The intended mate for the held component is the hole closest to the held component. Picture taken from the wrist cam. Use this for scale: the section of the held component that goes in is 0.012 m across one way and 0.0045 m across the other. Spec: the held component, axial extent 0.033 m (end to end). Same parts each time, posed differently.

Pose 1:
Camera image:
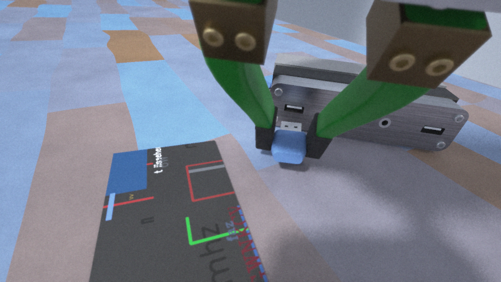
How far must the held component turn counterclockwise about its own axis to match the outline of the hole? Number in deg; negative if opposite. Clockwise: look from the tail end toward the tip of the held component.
-4

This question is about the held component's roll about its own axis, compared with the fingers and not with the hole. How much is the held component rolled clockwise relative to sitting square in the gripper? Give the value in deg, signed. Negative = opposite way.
-4

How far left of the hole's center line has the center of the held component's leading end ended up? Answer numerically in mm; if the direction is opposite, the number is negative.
1.0

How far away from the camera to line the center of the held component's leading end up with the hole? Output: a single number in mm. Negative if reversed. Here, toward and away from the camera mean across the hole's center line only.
-3.7

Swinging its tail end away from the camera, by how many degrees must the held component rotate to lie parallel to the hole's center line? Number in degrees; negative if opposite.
0

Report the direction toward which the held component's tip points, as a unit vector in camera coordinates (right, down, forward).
[0.18, -0.56, 0.81]

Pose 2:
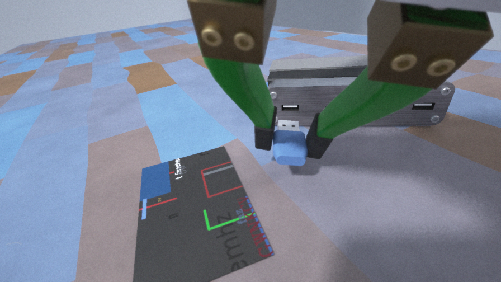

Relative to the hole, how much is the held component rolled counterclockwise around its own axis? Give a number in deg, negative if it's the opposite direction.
-8

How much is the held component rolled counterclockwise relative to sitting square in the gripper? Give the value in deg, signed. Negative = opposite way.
2

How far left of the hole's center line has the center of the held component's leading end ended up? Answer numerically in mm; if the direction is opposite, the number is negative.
0.5

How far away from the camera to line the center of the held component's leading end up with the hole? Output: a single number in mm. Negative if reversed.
4.2

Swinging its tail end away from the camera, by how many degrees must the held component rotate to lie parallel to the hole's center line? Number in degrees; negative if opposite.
-5

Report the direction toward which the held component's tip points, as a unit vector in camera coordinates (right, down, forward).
[0.06, -0.64, 0.77]
